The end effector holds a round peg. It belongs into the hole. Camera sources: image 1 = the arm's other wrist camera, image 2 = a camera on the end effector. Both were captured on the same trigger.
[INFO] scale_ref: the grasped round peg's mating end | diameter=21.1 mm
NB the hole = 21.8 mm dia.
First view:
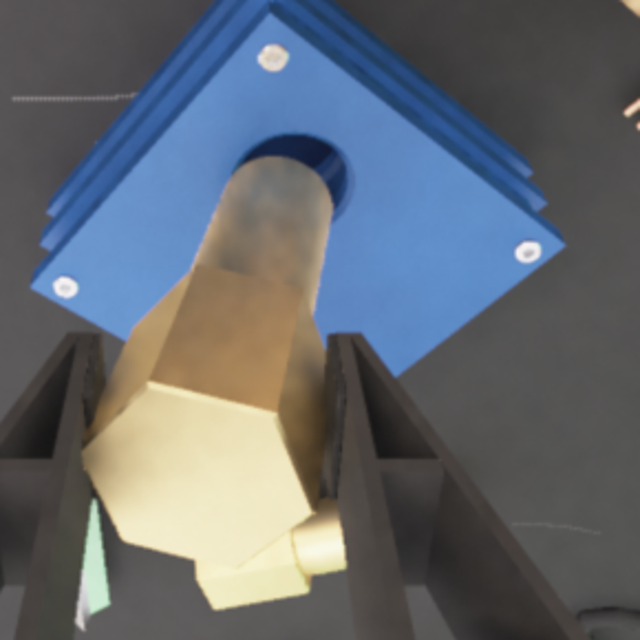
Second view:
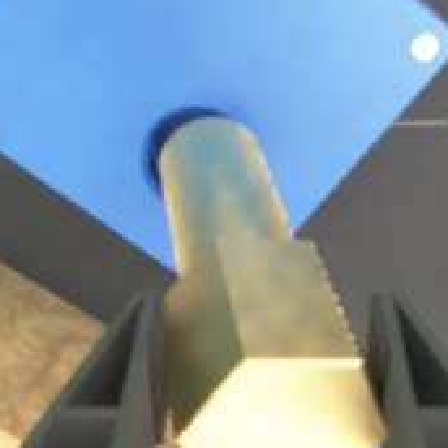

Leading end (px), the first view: (276, 208)
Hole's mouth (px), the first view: (292, 186)
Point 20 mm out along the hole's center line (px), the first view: (299, 249)
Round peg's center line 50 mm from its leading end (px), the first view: (232, 355)
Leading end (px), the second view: (211, 164)
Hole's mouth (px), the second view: (197, 162)
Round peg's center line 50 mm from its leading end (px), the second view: (251, 311)
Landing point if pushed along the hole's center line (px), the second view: (212, 155)
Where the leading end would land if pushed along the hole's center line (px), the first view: (275, 192)
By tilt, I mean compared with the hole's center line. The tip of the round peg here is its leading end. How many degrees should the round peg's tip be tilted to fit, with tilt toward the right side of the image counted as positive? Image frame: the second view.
12°
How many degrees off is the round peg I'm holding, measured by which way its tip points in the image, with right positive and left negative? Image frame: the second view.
-12°
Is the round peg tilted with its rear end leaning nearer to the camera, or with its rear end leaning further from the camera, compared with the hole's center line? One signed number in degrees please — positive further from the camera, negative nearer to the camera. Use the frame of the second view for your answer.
7
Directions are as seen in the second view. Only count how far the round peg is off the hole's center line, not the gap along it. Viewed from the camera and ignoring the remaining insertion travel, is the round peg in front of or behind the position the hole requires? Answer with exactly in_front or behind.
in_front
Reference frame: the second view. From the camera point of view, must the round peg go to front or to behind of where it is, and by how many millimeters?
To behind, 2.1 mm
